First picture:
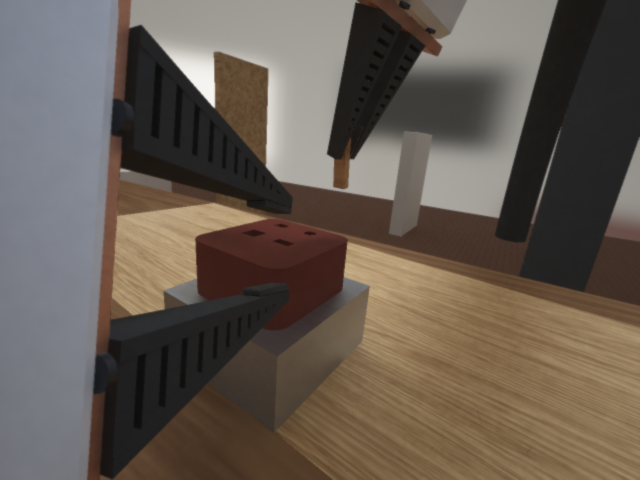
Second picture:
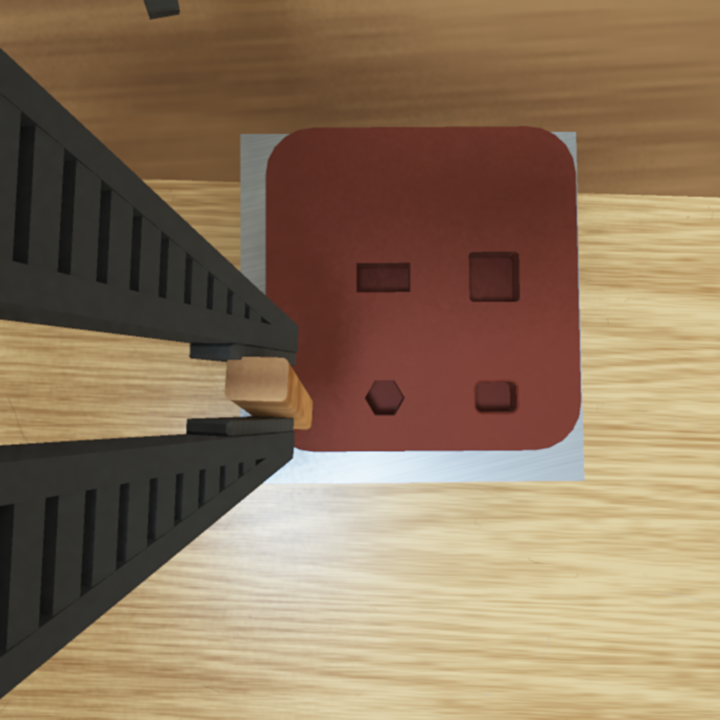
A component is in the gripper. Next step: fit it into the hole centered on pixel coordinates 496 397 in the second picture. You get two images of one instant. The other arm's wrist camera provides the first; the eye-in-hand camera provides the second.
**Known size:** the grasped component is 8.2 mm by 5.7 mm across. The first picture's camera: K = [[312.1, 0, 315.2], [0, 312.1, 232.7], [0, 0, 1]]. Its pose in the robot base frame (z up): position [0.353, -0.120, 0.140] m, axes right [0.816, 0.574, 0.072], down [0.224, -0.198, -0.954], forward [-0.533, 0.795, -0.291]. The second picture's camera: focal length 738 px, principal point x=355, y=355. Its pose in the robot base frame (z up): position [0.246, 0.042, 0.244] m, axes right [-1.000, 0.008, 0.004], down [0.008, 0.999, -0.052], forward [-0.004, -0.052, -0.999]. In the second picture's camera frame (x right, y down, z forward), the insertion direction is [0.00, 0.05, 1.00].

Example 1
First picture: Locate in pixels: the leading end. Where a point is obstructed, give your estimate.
x=340, y=187

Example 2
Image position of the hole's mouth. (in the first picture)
x=281, y=225

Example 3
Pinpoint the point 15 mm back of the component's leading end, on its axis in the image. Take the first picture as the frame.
x=341, y=162

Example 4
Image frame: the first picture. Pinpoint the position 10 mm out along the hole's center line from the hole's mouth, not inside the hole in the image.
x=282, y=211

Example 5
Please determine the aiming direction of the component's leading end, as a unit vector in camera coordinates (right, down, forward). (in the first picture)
[-0.01, 0.91, 0.42]

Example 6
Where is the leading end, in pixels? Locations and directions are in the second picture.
x=289, y=412

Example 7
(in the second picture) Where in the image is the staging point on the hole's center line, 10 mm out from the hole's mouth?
x=505, y=397

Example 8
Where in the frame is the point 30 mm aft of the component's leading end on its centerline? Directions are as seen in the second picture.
x=263, y=386

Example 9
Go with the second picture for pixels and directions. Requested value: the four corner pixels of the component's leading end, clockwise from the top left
x=267, y=396, x=312, y=397, x=311, y=429, x=265, y=428

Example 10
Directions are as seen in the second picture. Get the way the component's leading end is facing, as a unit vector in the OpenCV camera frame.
[0.03, 0.20, 0.98]

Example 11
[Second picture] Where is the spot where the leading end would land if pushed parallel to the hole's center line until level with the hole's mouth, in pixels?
x=302, y=408

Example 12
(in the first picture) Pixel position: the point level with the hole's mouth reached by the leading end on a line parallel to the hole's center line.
x=335, y=239

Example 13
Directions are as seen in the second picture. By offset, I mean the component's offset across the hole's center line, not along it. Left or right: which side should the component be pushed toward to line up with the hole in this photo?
right

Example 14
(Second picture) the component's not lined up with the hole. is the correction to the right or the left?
to the right

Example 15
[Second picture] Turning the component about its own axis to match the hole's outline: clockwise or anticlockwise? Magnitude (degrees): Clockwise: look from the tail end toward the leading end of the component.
Anticlockwise, 2°

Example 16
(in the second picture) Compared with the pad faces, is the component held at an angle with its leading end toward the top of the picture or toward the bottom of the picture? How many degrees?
Down, 8°

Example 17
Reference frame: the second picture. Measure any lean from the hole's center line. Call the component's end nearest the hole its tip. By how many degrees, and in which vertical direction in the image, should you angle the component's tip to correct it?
8° up

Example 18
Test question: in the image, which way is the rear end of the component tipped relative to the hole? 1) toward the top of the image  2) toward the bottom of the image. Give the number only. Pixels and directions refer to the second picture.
1

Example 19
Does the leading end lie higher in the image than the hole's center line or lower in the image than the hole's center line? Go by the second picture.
Lower

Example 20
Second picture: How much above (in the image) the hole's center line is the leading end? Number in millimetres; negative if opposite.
-3

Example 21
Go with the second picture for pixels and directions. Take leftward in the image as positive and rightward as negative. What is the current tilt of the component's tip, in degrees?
-2°

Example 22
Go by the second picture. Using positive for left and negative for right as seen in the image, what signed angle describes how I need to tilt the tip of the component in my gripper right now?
2°

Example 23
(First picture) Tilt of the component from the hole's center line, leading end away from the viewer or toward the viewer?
Away

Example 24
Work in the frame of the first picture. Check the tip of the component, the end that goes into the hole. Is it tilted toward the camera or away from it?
Away from it
